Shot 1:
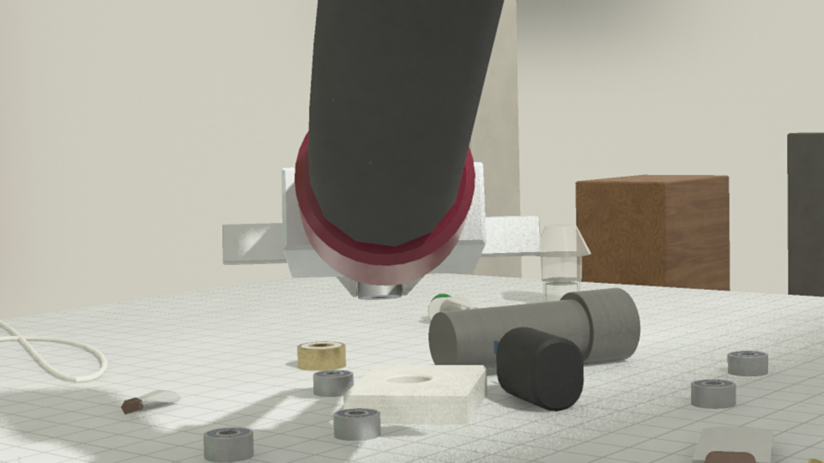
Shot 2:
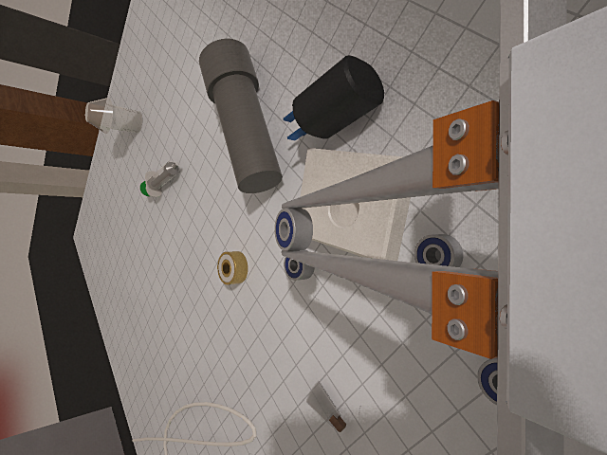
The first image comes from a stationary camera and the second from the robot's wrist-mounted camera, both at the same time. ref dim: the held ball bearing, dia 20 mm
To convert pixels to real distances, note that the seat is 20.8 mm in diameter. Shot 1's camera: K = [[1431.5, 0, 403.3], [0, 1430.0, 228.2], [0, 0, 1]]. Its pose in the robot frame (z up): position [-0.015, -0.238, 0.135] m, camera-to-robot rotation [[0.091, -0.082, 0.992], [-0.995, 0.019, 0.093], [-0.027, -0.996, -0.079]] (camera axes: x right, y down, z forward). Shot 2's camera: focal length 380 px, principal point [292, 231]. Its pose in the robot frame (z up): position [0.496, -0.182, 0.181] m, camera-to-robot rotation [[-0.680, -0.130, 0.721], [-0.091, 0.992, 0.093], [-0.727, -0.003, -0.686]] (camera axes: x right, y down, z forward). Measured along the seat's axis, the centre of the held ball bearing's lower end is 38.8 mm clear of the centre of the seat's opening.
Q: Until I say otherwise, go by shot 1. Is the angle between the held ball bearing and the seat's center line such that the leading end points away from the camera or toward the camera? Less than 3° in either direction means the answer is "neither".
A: toward
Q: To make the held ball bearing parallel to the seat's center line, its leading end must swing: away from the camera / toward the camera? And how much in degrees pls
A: away, 14°
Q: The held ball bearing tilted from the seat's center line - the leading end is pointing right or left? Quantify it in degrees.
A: right, 1°
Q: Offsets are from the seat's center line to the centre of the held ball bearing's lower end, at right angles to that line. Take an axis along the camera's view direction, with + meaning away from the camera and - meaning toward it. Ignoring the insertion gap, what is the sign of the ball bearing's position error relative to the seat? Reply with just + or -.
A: -
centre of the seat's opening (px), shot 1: [408, 378]
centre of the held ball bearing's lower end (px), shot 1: [380, 297]
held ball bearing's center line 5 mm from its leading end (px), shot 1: [379, 286]
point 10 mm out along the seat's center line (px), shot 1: [407, 357]
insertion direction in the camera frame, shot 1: [0.03, 1.00, 0.08]
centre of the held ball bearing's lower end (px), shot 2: [301, 229]
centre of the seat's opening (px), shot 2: [343, 208]
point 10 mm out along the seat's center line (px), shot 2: [331, 207]
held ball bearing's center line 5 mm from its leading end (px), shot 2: [292, 229]
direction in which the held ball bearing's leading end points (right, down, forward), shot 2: [0.87, -0.01, 0.50]
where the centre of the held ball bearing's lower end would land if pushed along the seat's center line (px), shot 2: [352, 229]
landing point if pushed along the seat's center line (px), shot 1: [382, 382]
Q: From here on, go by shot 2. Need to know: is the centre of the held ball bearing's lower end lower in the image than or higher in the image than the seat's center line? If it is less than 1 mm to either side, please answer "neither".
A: lower
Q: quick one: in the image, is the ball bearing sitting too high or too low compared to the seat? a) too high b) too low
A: b
